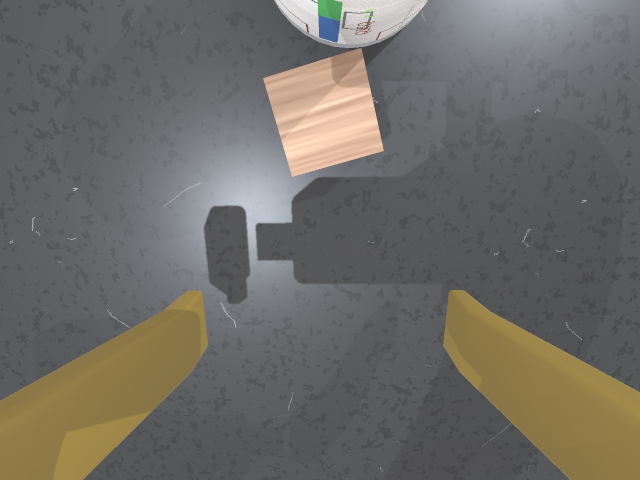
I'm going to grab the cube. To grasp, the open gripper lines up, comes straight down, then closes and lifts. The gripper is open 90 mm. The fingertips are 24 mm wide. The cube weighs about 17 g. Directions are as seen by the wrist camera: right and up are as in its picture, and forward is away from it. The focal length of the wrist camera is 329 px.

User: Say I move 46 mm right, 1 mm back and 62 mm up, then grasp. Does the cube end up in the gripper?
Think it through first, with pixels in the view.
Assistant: Open fingertips: (328, 154) and (572, 153)
Their height above the table: 12 mm
Way in: a finger hits the cube at (329, 166).
Answer: No

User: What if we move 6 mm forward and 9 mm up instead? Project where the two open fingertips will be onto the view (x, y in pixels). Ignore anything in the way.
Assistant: (210, 294) and (440, 293)

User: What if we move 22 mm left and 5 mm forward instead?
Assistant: (155, 316) and (385, 316)

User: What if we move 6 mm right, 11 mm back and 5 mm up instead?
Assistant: (210, 313) and (475, 313)
